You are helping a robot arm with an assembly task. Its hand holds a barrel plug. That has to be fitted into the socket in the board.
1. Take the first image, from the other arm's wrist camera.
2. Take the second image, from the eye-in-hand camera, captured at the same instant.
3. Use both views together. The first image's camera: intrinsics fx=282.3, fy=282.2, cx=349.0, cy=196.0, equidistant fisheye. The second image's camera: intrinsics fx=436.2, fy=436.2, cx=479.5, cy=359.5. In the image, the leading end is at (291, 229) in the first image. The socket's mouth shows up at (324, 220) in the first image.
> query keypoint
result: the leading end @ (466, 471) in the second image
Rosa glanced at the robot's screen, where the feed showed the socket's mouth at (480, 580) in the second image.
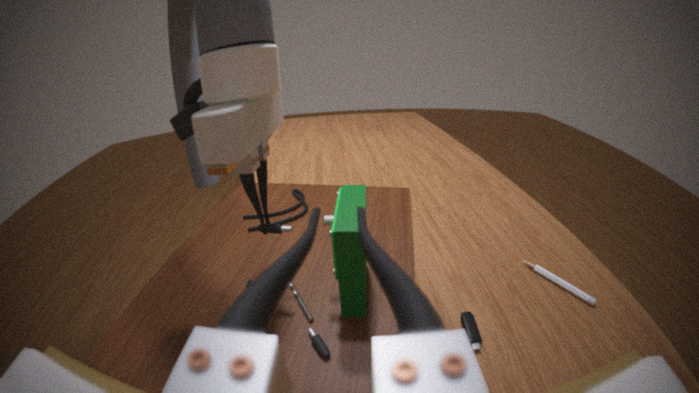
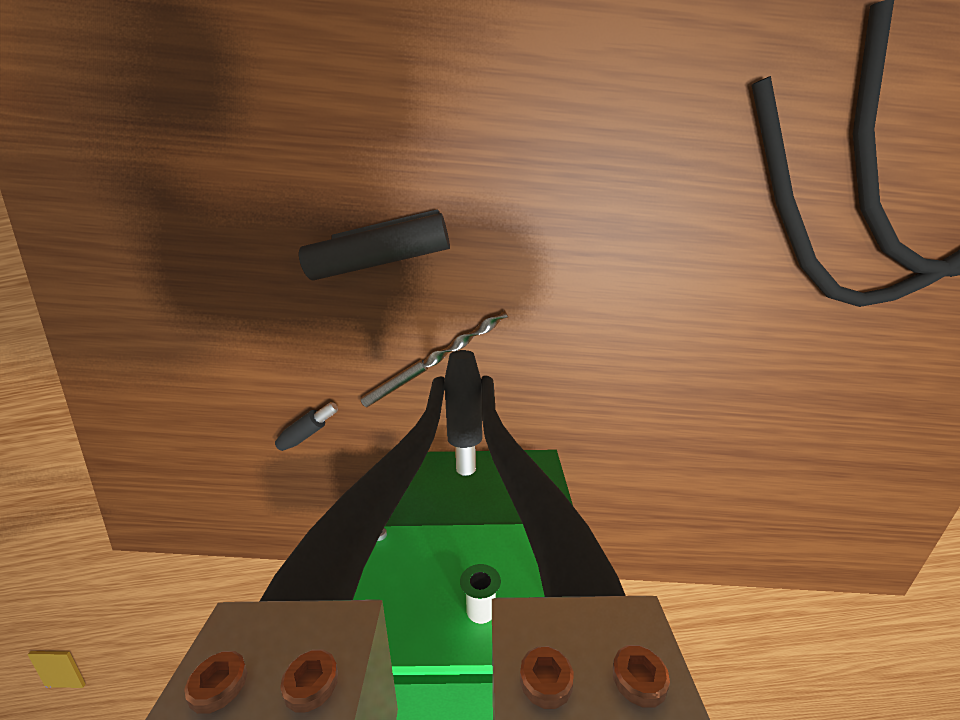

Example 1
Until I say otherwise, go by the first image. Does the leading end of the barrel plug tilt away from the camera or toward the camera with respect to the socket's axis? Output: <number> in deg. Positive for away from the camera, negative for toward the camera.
0
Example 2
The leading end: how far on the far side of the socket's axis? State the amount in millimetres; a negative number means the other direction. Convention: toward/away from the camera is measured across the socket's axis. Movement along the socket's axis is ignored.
2
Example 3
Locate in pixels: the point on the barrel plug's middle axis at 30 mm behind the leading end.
(263, 228)
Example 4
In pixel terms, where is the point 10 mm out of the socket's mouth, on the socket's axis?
(314, 220)
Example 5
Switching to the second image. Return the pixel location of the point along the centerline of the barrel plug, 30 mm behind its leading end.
(462, 374)
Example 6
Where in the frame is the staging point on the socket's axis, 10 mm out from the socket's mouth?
(479, 554)
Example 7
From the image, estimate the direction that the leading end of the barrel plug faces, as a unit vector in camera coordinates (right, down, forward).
[0.02, 0.93, 0.38]
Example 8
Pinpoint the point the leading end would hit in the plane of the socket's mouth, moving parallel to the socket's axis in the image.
(469, 558)
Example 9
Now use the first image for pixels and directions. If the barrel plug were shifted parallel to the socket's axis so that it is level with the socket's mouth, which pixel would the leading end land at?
(324, 229)
